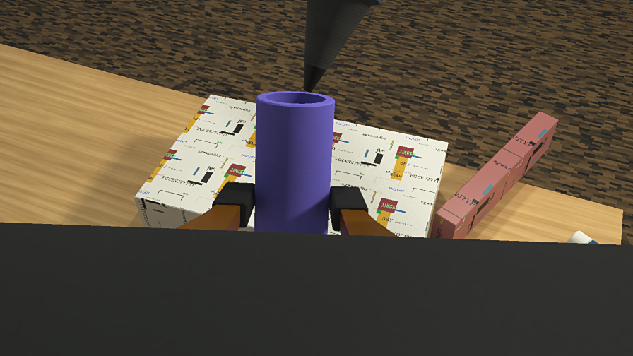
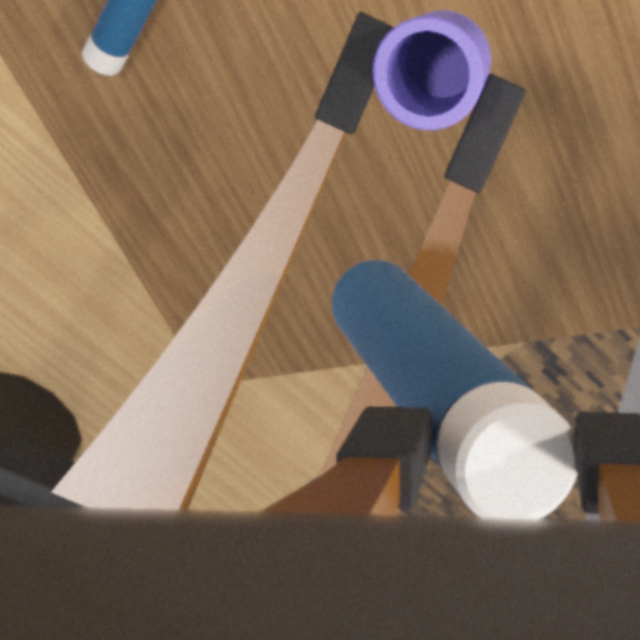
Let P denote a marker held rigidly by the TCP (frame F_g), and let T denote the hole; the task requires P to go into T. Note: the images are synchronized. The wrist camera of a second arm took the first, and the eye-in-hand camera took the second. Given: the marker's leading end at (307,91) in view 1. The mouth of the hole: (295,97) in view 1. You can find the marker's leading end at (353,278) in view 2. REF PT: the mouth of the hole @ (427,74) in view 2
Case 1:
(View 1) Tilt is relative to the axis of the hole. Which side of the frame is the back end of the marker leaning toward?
Right
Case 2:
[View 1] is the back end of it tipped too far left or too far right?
right
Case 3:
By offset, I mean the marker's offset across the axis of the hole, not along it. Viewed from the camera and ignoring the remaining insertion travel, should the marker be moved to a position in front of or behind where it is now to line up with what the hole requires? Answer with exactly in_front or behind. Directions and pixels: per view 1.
behind
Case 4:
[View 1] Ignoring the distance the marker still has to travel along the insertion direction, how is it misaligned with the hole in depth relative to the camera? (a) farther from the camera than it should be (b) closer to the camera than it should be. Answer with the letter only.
b
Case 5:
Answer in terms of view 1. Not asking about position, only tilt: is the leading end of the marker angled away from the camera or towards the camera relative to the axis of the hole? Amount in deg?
Towards, 8 deg
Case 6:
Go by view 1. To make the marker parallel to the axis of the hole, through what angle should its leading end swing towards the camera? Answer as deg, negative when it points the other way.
-8
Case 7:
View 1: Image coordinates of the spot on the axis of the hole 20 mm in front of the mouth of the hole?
(298,24)
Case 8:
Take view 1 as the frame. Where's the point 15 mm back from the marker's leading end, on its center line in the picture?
(331,20)
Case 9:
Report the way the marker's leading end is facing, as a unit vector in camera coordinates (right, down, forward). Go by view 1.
[-0.32, 0.93, 0.16]
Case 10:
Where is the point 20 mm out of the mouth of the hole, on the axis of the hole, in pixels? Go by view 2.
(419,81)
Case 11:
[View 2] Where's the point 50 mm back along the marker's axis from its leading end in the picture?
(409,341)
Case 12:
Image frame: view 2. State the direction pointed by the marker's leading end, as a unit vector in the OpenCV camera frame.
[-0.30, -0.29, 0.91]
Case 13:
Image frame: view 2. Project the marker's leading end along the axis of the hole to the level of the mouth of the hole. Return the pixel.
(359,269)
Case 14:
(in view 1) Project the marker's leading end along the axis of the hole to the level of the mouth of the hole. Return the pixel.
(305,134)
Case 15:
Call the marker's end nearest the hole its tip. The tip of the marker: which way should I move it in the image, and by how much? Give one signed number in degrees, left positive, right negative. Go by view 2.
-18°
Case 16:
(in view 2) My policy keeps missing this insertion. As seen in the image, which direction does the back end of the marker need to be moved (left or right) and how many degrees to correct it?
Left, 18 degrees
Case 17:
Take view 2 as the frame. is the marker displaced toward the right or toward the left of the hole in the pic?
toward the left
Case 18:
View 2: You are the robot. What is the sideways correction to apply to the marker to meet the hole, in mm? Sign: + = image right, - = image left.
+15.2 mm
